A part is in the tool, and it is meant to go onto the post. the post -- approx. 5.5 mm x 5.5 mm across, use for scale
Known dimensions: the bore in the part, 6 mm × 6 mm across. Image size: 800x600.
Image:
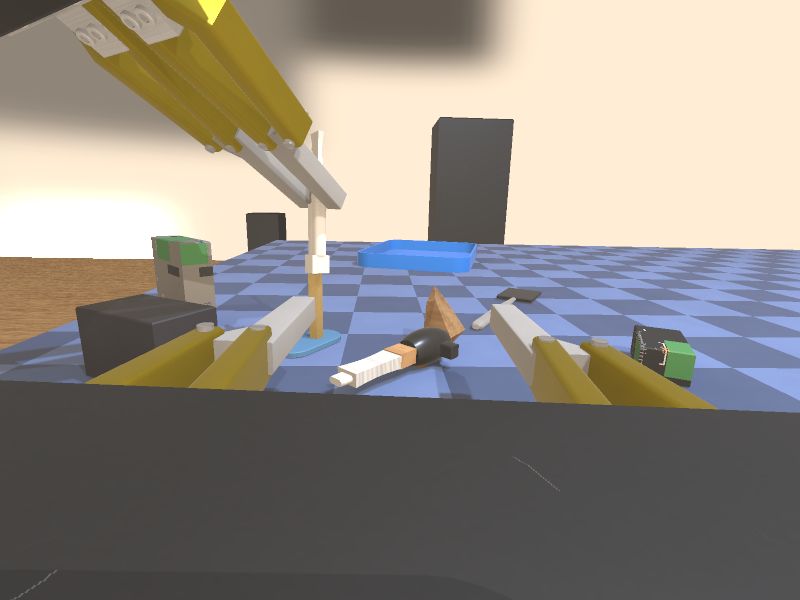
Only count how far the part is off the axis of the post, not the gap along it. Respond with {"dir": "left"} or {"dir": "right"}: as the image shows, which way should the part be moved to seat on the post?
{"dir": "left"}
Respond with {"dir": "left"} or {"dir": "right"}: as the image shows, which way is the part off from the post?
{"dir": "right"}
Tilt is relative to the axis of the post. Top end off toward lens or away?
away
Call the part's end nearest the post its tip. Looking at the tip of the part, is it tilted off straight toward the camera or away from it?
Toward
